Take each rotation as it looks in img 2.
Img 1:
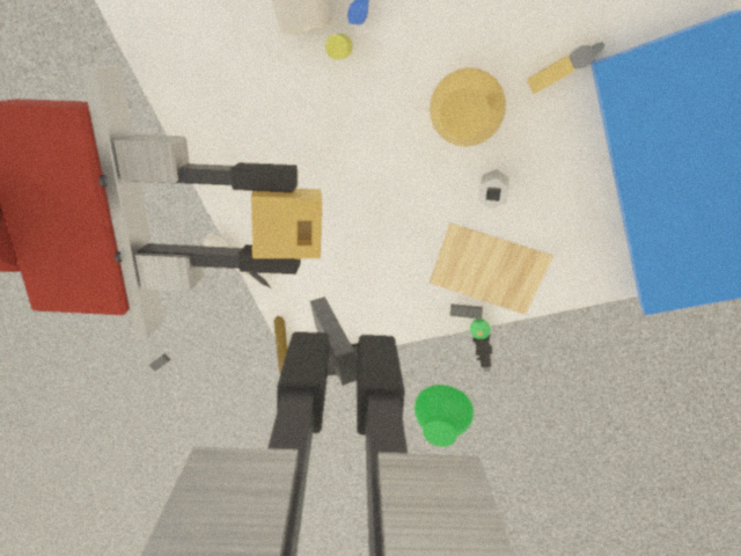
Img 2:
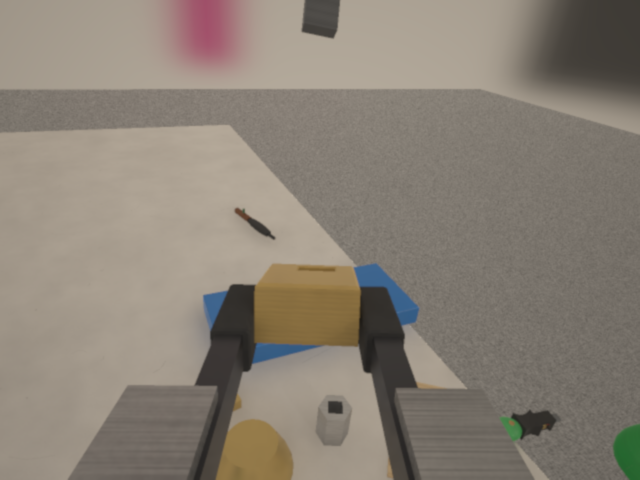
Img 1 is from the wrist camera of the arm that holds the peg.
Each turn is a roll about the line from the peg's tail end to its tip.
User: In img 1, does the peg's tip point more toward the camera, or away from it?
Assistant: away
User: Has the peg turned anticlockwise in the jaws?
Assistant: no
